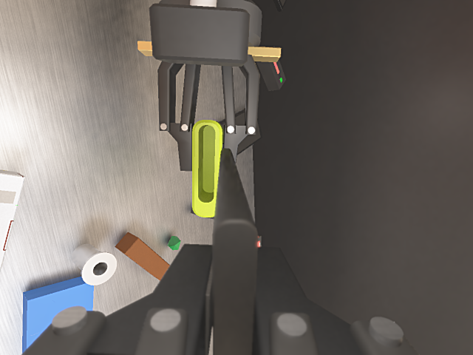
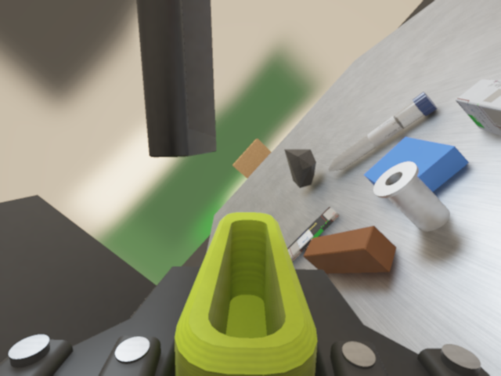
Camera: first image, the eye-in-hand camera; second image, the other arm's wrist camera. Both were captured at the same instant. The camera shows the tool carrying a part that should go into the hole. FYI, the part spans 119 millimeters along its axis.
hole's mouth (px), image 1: (206, 165)
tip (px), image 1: (225, 188)
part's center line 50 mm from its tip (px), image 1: (227, 216)
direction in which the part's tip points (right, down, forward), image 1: [-0.05, -0.22, 0.97]
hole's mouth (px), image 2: (248, 252)
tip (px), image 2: (194, 153)
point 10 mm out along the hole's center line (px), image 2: (249, 212)
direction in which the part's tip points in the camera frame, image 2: [0.02, 0.99, 0.17]
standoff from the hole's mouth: 23 mm
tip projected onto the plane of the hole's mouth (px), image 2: (195, 235)
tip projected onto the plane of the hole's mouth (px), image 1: (226, 180)
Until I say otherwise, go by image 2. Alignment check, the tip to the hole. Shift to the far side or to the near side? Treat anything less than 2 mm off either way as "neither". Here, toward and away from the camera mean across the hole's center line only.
near side
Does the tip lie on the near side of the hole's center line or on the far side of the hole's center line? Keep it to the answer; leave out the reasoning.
far side
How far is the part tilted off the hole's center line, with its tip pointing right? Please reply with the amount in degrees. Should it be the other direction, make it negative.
2.3
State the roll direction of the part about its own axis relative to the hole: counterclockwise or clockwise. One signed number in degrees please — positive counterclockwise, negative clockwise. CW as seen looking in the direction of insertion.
1.3
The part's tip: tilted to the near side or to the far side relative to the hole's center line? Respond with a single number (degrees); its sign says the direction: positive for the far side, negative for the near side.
-0.4
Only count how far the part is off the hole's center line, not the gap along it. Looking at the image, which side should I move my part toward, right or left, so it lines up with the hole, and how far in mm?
Right, 14 mm
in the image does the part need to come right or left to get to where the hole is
right
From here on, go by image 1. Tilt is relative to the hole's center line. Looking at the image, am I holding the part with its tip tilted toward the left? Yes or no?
Yes
